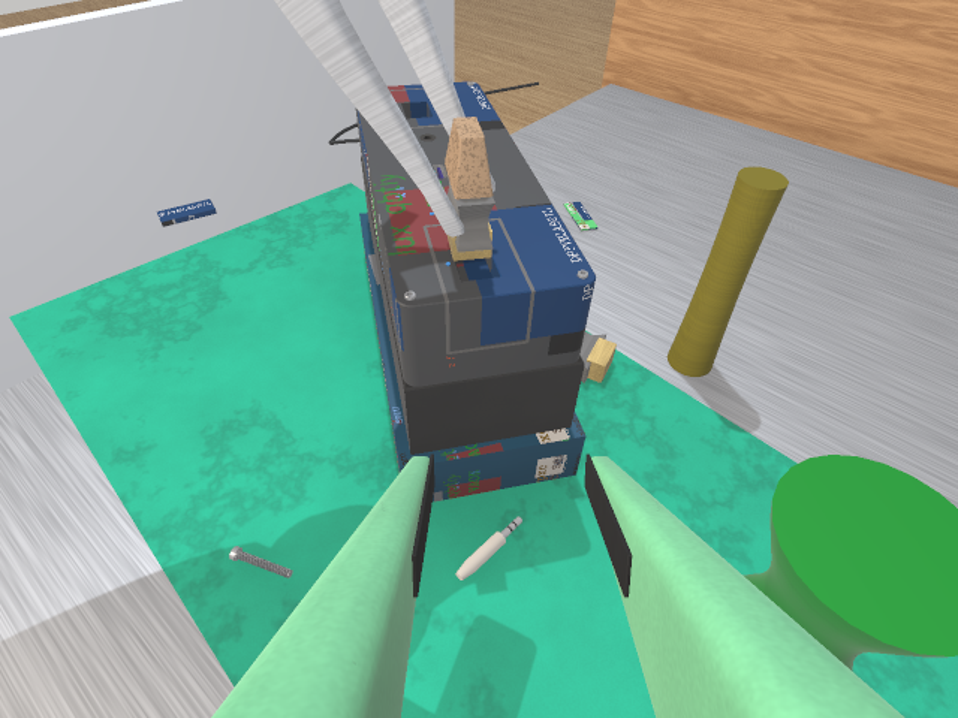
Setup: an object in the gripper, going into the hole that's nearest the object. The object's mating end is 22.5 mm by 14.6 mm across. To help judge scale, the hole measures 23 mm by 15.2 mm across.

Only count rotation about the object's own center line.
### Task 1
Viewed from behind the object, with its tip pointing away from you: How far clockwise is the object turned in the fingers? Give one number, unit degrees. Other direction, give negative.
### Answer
-31

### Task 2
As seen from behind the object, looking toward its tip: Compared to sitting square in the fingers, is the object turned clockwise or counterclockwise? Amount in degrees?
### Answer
31° counterclockwise

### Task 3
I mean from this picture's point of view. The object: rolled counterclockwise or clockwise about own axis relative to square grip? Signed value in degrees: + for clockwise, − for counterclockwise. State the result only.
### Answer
-31

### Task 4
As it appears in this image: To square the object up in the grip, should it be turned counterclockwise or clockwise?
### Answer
clockwise
